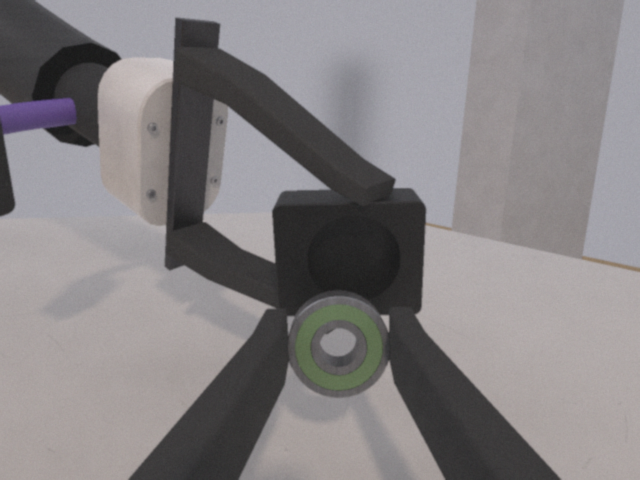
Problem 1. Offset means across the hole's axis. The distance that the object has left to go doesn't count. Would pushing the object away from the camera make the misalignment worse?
Yes
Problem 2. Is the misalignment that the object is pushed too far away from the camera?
Yes
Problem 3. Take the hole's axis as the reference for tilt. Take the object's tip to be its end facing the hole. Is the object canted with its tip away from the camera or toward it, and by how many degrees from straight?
Tip away from the camera, 15.0°
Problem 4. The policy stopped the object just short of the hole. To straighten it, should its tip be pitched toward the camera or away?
Its tip should be pitched toward the camera.
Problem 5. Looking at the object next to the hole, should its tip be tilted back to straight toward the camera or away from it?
Its tip should be tilted back toward the camera.
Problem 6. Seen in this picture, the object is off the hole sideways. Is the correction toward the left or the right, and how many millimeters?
Toward the right, 7.5 mm
